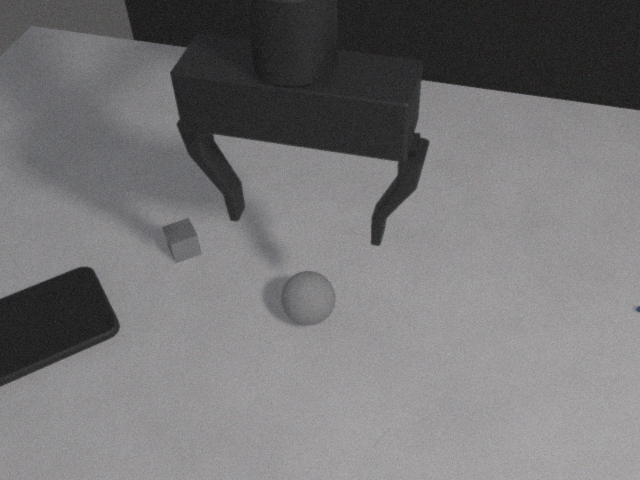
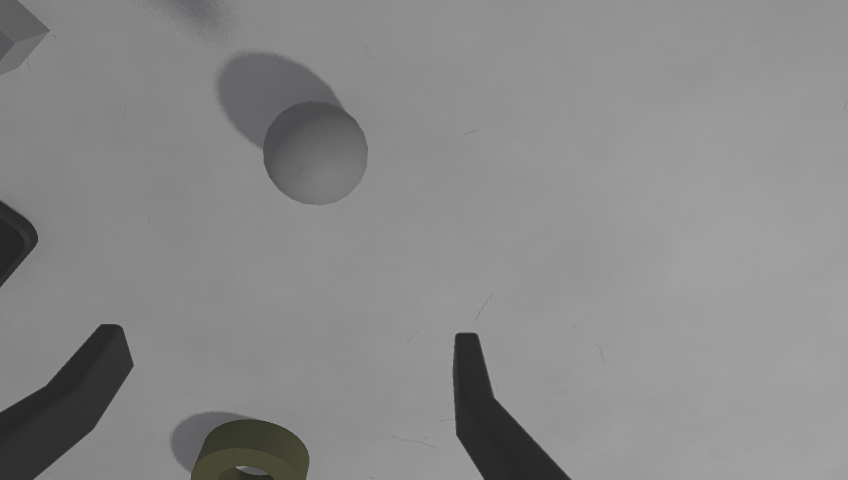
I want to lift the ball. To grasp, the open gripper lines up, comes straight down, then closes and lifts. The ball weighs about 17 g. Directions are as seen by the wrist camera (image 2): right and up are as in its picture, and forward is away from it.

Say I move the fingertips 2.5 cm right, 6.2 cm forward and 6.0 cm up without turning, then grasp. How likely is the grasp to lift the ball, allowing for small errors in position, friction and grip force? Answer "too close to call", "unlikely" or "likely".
unlikely

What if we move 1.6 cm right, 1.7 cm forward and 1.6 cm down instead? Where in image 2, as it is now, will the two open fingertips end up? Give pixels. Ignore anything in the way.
(216, 392) and (506, 399)

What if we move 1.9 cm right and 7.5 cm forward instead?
(280, 310) and (493, 315)
